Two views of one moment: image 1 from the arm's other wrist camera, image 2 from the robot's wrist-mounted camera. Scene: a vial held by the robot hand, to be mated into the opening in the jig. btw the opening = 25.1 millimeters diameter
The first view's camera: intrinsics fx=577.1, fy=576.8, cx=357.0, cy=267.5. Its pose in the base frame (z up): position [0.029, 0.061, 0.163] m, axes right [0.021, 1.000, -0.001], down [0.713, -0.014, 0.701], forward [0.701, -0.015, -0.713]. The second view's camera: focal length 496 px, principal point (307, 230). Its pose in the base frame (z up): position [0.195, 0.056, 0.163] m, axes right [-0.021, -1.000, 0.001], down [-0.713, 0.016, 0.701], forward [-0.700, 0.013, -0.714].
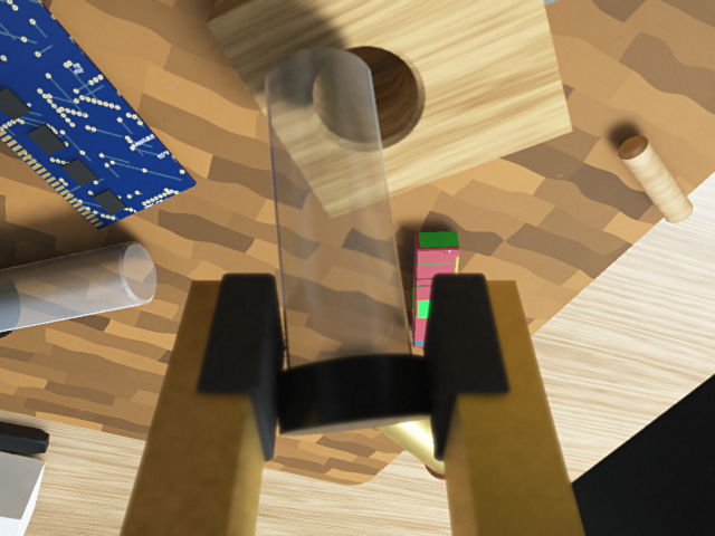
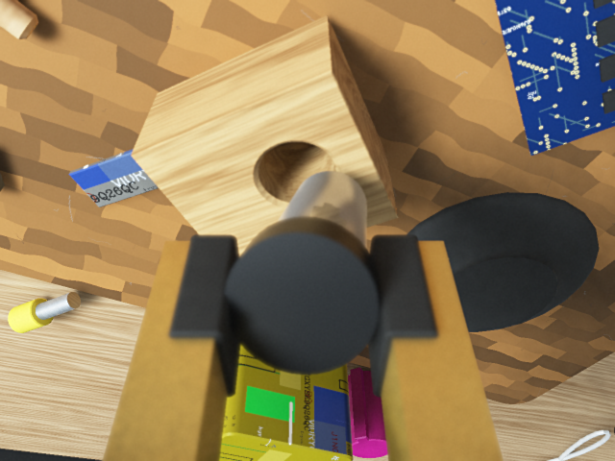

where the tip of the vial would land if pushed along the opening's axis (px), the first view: (319, 69)
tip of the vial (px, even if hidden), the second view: (330, 206)
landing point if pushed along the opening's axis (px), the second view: (329, 195)
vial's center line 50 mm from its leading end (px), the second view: (314, 260)
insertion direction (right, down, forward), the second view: [0.00, -0.70, 0.71]
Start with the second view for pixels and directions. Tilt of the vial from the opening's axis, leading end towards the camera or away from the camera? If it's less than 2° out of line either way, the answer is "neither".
away
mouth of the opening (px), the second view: (297, 177)
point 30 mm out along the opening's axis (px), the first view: (367, 175)
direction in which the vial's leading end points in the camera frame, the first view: [-0.12, -0.94, 0.31]
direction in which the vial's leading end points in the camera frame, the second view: [0.12, -0.29, 0.95]
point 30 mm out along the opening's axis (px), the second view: (295, 245)
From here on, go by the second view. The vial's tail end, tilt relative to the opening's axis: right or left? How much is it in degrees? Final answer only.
left, 6°
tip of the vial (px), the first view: (318, 79)
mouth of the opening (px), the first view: (365, 100)
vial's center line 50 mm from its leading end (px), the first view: (342, 298)
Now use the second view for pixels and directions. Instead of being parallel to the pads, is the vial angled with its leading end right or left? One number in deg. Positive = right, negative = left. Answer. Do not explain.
7
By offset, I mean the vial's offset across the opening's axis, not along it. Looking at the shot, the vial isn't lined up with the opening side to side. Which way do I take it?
Left
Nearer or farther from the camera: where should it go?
nearer
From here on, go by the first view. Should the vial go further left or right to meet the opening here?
right
